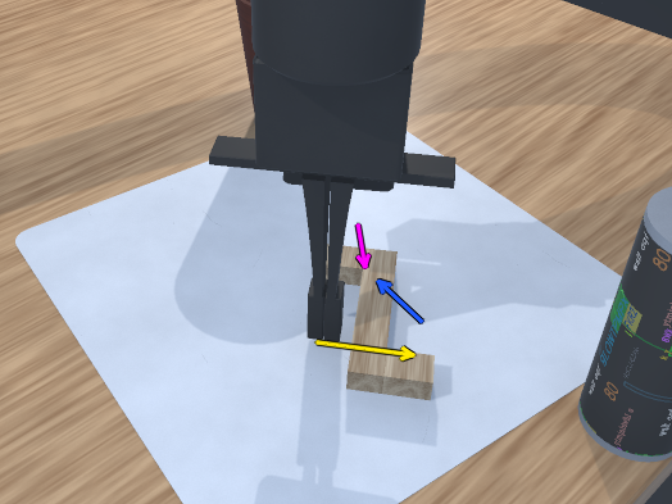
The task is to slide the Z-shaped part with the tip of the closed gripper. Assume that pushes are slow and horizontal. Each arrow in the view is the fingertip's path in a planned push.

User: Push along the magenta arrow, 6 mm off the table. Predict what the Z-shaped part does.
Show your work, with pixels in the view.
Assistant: The push goes from (358, 225) to (365, 266).
In the view, it goes mostly down.
The center of mass is at (373, 315).
The push's line passes through the center of mass.
Pushing down, through the center of mass, slides it with almost no turn.
Answer: It slides along with almost no turn.
